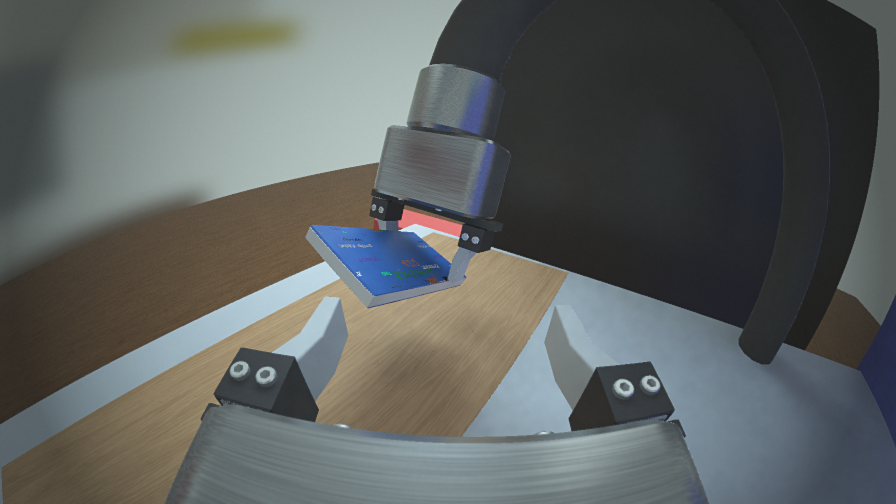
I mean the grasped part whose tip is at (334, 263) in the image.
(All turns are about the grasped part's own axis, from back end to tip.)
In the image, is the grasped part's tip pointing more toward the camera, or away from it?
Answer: Toward

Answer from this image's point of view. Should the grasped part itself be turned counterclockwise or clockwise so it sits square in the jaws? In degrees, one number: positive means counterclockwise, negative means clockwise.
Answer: 18.9
